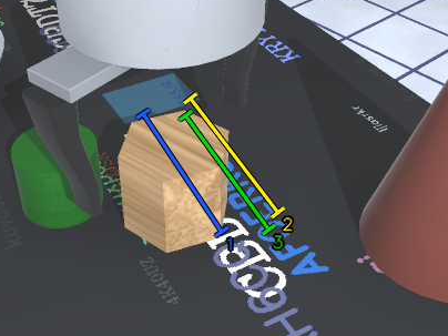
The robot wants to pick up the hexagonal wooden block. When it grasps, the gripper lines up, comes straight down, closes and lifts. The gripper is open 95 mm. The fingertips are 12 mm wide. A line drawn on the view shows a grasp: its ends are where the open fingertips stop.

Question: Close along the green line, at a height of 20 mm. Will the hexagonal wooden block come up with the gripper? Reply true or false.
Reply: false
